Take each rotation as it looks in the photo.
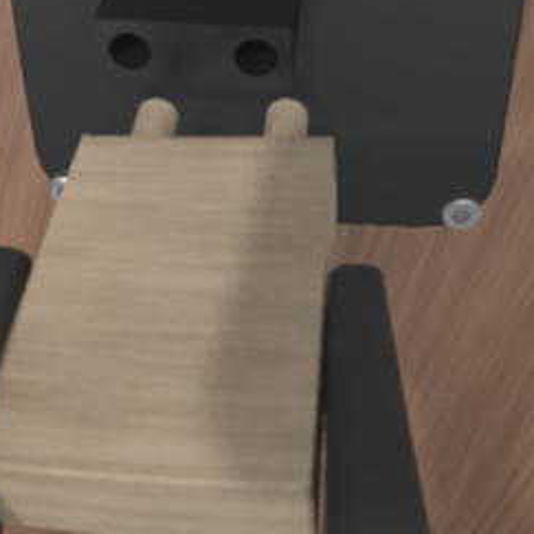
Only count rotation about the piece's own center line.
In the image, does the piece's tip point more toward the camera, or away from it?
away
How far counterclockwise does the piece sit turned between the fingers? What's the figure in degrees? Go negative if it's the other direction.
4
